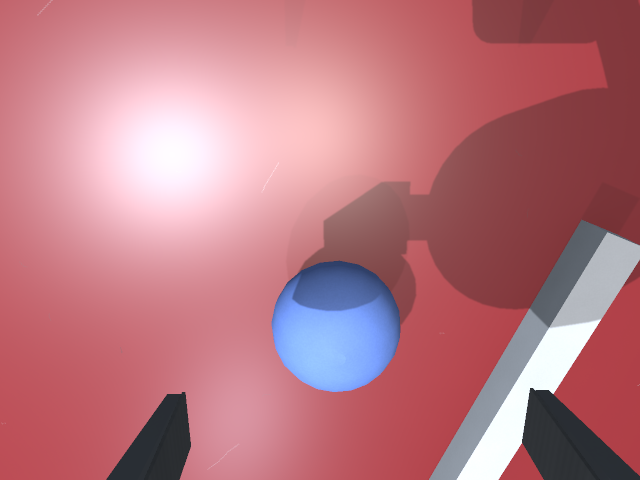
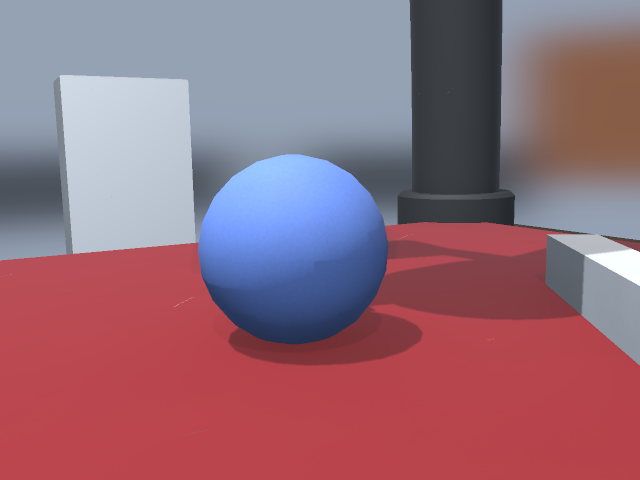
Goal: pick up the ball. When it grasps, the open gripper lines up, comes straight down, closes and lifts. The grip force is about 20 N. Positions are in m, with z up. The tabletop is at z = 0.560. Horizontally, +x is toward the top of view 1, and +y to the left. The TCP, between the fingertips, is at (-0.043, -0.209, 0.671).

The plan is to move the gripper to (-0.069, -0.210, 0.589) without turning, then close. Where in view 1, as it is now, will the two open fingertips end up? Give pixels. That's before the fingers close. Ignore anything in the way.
(245, 342) and (439, 340)

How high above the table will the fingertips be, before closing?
0.029 m

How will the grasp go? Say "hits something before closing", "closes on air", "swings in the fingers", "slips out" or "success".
success

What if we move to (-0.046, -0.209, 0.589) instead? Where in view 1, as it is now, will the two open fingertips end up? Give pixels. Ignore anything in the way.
(239, 293) and (440, 291)

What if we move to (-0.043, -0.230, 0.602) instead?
(289, 299) and (504, 297)

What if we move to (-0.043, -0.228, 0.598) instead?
(285, 295) and (496, 293)

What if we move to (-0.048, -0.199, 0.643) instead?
(180, 373) and (454, 371)

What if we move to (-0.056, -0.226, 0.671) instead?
(261, 461) and (586, 457)

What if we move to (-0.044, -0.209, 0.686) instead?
(171, 469) and (554, 464)

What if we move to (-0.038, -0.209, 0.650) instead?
(205, 355) and (497, 352)
